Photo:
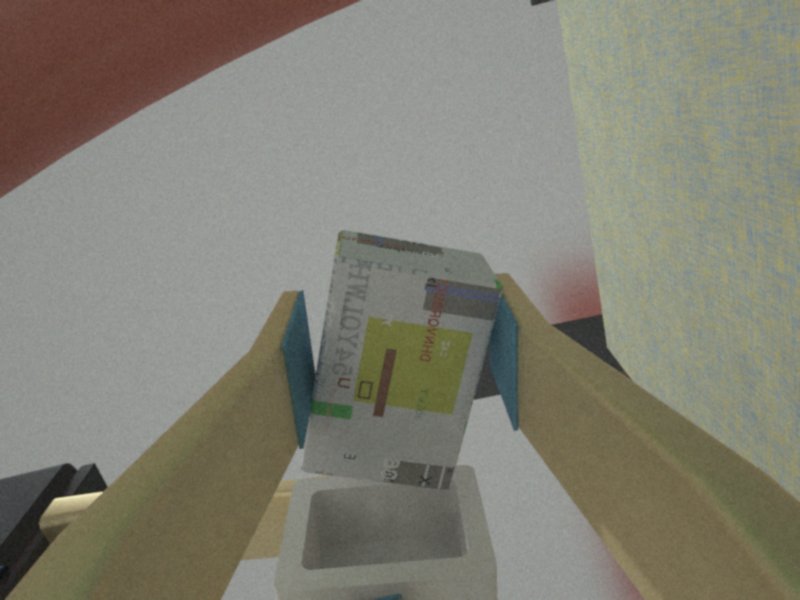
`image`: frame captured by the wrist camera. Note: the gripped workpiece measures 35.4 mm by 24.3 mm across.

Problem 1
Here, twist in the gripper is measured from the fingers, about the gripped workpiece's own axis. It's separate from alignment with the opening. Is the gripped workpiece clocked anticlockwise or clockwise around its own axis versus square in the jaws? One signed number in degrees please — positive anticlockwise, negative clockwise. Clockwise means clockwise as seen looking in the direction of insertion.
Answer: 1

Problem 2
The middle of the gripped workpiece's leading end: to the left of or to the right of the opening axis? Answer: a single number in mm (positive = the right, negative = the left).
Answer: -0.4
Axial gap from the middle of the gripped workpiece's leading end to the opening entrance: 11.4 mm

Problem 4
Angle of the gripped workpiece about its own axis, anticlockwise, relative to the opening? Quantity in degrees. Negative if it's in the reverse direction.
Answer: 1
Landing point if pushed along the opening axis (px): (379, 489)
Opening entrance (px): (384, 520)

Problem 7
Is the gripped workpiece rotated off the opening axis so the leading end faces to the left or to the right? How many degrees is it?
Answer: Left, 15°
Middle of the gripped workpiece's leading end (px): (375, 452)

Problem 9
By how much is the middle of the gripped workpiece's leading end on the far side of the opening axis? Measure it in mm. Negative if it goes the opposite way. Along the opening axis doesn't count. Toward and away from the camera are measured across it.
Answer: 11.6

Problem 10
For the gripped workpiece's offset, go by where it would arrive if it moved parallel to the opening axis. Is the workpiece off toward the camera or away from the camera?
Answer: away from the camera
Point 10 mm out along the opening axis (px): (380, 486)
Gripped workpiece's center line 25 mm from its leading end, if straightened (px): (365, 363)
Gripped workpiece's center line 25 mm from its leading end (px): (394, 363)
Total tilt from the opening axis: 15°
